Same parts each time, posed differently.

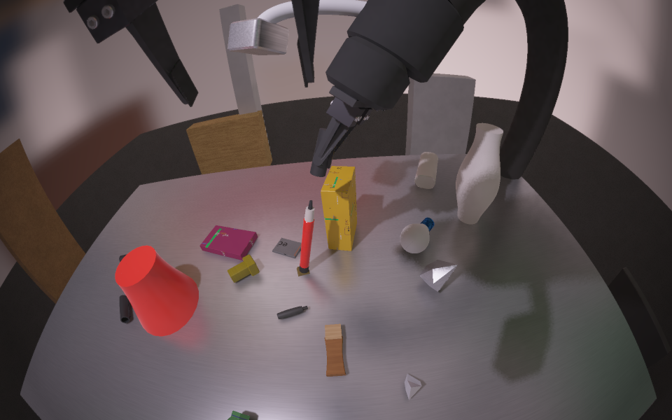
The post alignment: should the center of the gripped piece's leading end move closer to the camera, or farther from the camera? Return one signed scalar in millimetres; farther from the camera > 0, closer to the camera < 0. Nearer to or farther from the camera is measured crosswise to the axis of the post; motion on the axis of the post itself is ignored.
2.6
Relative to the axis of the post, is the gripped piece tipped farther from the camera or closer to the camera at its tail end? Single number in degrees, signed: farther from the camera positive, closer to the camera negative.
8.8
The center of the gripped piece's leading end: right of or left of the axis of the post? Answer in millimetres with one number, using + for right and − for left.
3.0
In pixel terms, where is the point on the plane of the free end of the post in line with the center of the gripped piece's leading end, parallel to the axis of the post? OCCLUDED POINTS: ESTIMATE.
(314, 202)
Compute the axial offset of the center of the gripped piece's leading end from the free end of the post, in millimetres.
31.2

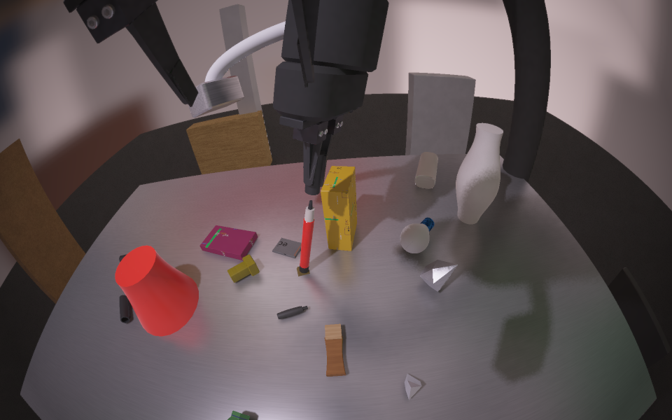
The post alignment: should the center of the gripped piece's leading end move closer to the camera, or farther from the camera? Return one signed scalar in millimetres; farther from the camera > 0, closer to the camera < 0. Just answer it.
0.0
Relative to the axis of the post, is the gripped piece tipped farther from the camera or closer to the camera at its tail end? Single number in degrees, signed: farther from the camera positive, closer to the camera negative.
0.0
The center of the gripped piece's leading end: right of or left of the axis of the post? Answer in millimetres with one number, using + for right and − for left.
0.0
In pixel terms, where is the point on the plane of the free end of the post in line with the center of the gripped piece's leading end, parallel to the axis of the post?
(311, 200)
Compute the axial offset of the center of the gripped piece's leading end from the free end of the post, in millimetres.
10.8

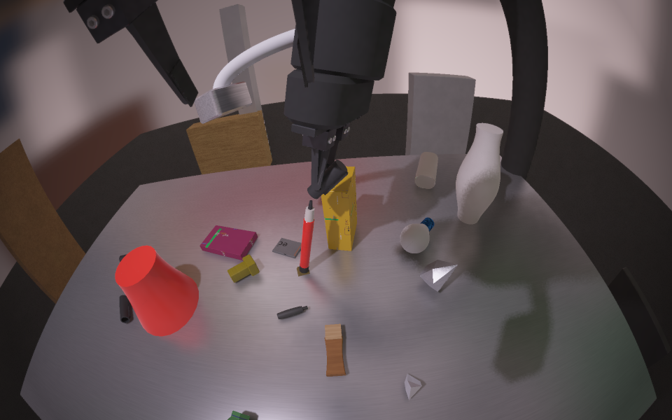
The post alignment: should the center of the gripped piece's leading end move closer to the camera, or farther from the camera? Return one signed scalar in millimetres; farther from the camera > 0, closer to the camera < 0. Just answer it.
-3.1
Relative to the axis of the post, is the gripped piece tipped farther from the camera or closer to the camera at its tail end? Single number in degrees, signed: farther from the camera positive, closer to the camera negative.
-2.9
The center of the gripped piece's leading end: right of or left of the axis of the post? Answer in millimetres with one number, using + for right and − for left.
0.8
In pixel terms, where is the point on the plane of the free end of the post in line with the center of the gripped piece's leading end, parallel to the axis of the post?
(312, 199)
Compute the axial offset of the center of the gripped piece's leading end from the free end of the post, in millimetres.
6.8

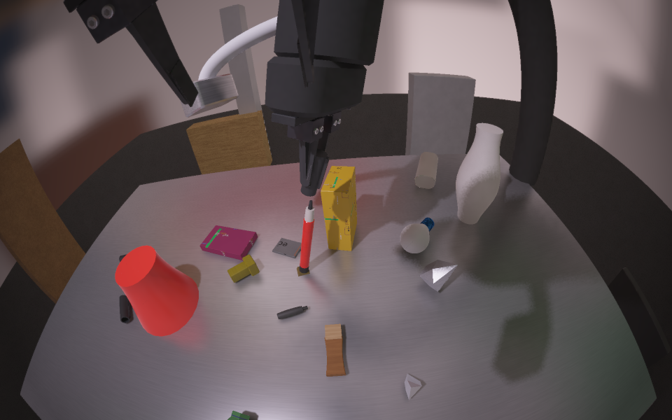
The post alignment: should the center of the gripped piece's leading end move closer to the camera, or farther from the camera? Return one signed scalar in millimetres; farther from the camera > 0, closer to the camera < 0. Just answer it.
8.0
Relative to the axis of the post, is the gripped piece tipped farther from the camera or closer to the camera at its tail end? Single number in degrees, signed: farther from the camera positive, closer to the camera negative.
-4.4
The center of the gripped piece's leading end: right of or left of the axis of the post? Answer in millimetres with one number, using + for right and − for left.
-3.6
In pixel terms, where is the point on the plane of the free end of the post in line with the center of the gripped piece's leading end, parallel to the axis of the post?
(306, 205)
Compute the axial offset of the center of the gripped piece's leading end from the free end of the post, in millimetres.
14.9

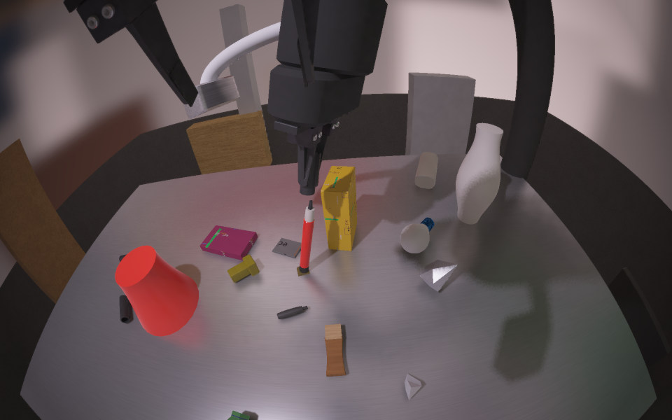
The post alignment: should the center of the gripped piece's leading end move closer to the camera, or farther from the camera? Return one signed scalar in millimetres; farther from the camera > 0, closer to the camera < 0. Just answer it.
0.7
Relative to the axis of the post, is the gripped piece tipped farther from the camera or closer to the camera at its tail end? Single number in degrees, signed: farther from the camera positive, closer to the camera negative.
7.5
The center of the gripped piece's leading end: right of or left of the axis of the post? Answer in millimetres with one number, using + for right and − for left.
-4.6
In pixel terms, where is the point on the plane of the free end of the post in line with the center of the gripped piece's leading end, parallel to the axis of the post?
(306, 200)
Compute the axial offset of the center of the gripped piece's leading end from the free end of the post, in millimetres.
9.4
